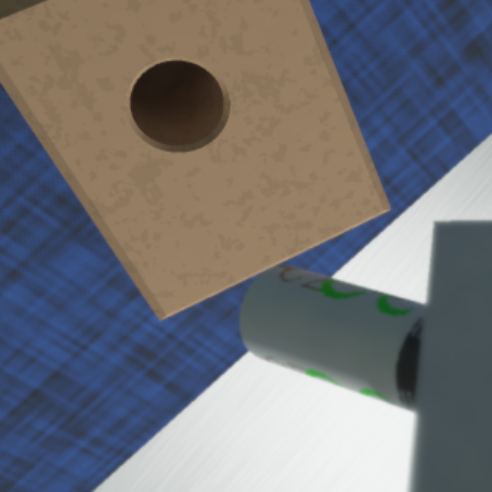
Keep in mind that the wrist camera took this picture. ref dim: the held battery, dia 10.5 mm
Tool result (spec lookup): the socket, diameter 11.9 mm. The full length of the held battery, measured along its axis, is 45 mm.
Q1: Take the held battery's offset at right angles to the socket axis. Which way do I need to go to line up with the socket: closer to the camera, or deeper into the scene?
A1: Closer to the camera.
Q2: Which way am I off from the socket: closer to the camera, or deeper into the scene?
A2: Deeper into the scene.
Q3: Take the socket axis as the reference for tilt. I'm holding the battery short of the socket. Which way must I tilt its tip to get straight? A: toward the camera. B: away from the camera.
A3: A
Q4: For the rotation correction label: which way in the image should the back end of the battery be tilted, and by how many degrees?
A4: Left, 29°
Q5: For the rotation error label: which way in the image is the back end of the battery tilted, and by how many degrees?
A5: Right, 29°
